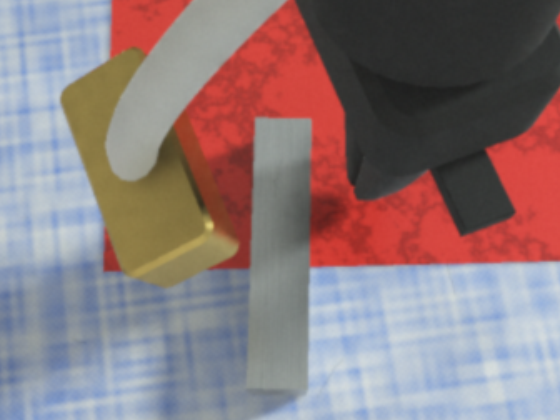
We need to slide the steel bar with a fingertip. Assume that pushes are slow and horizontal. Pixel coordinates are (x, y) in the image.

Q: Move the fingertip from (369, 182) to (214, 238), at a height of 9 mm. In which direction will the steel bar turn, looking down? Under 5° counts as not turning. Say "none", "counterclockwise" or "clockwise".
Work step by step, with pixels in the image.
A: In the image, it goes mostly left.
The center of mass is at (280, 255).
The push's line passes above the center of mass.
Pushing left, above the center of mass, turns it counterclockwise.
Answer: counterclockwise
